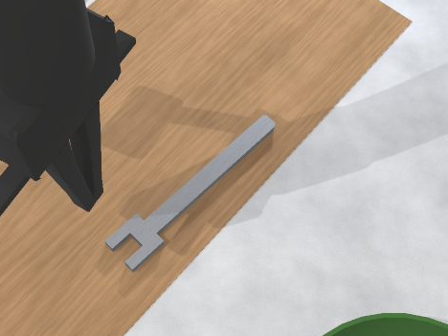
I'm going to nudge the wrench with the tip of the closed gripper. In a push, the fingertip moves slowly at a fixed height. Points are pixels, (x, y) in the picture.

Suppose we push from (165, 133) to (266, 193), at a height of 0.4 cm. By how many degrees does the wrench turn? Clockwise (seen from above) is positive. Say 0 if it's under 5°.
35
